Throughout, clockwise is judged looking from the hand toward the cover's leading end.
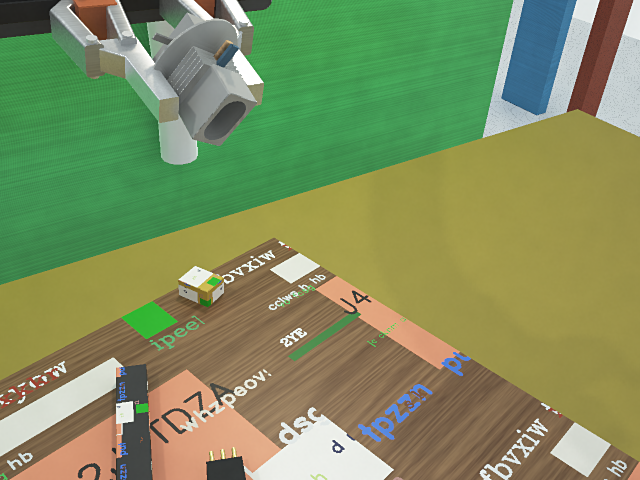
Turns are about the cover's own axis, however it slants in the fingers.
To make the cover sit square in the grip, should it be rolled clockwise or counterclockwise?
Clockwise
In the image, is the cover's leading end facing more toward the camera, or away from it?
Toward
